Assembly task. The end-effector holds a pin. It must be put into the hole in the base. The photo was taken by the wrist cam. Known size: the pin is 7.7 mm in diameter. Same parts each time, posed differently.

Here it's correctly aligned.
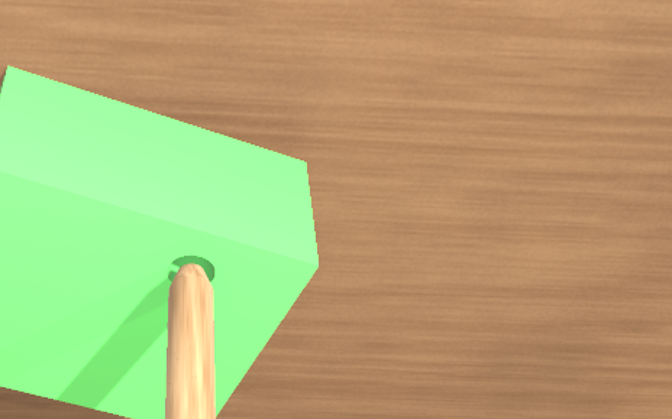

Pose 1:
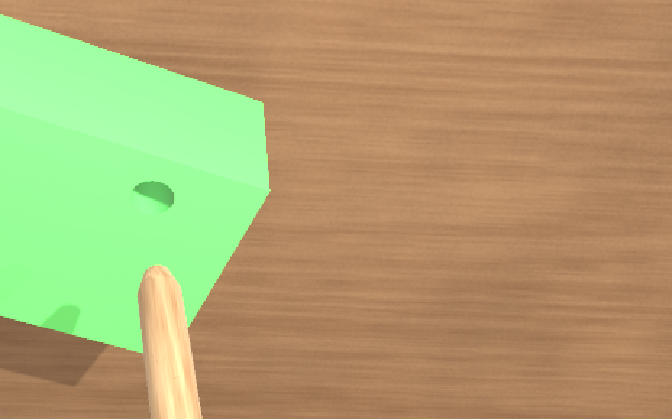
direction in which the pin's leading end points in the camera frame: [-0.13, -0.64, 0.75]

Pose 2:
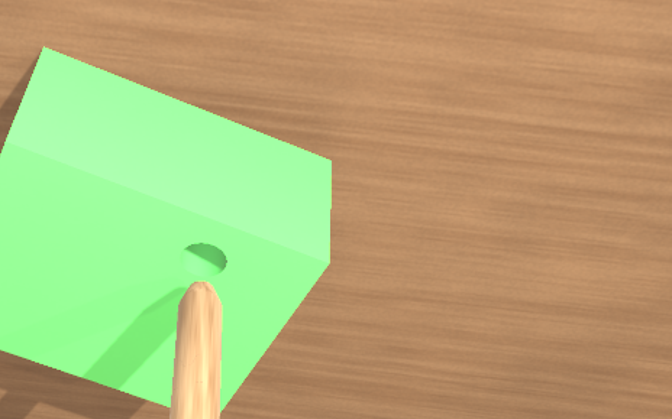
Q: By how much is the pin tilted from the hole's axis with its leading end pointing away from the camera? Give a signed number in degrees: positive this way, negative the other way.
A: 6
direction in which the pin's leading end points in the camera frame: [0.03, -0.57, 0.82]

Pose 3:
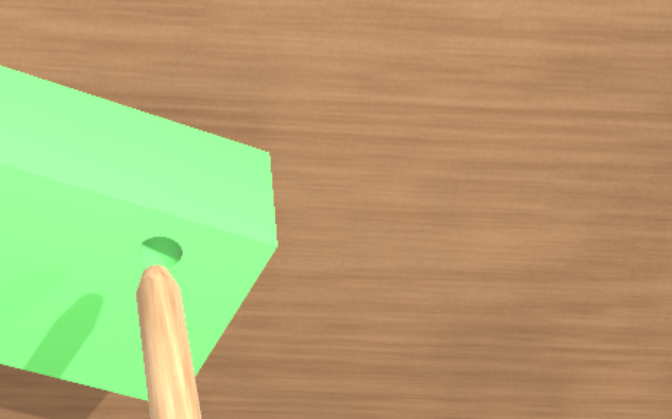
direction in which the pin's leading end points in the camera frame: [-0.14, -0.64, 0.75]

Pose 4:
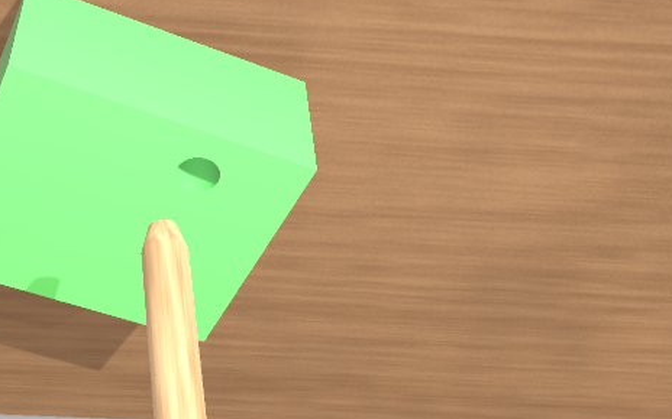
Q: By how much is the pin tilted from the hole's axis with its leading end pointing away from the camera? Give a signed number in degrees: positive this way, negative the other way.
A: -19
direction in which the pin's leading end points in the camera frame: [-0.10, -0.86, 0.50]

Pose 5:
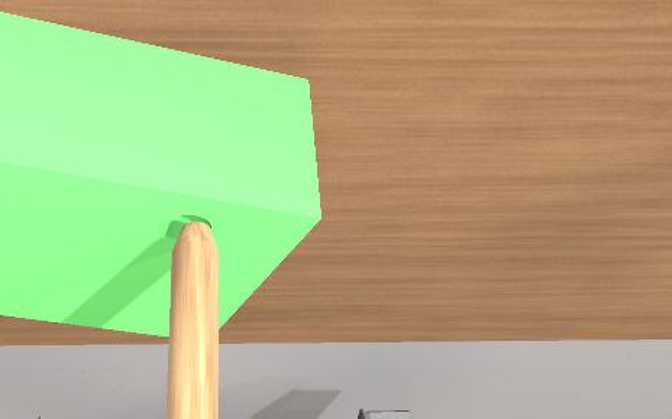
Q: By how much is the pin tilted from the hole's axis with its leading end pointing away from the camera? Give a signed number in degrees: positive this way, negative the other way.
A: 0
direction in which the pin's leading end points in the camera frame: [0.01, -0.85, 0.53]

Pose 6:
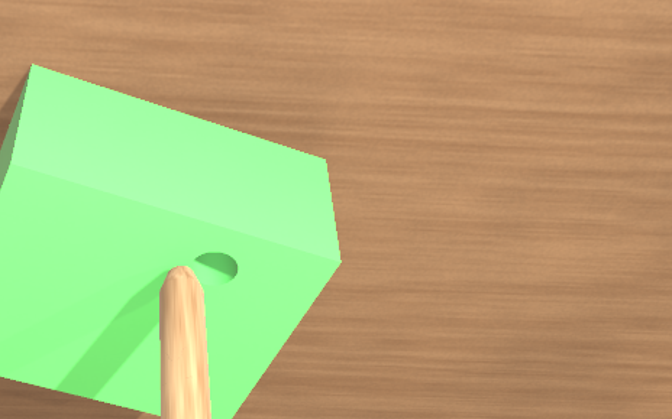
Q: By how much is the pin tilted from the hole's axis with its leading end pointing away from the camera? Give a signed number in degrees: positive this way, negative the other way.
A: 1
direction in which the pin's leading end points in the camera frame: [-0.04, -0.64, 0.77]
